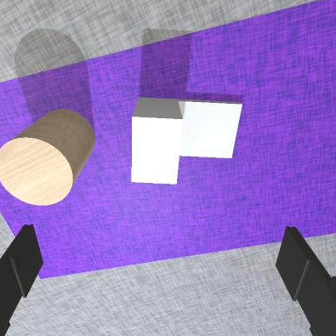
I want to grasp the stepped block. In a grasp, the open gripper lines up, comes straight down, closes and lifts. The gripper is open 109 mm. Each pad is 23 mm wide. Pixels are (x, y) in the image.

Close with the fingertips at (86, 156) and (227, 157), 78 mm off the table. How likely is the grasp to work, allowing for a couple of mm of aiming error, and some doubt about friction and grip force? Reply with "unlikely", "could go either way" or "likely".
unlikely
